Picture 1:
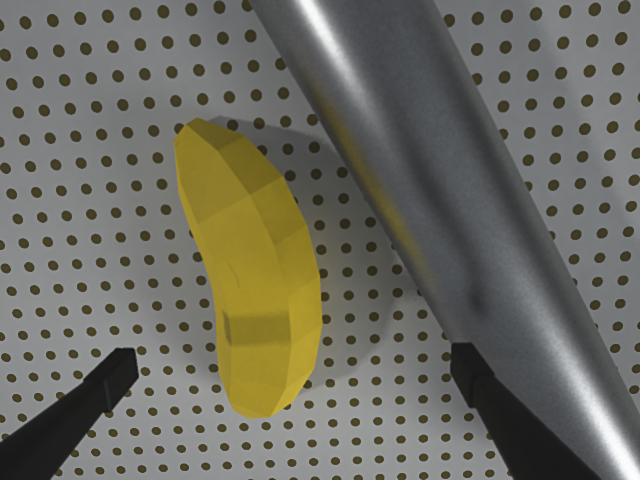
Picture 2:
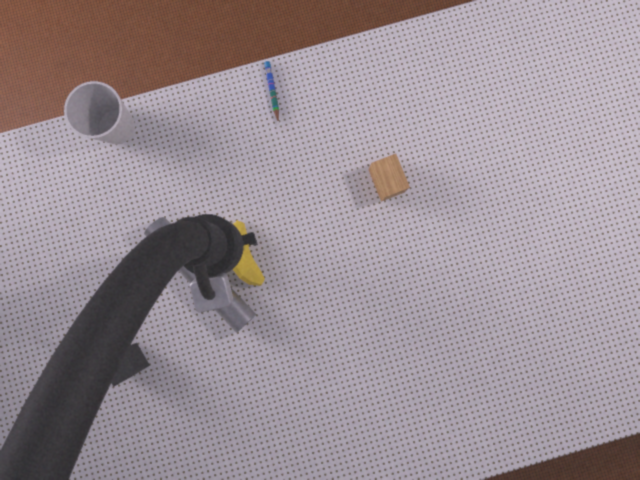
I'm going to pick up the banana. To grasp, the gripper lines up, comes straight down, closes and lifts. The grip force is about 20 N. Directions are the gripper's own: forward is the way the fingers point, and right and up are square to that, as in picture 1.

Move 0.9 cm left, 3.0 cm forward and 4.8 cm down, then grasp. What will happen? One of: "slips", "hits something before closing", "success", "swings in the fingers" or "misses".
misses
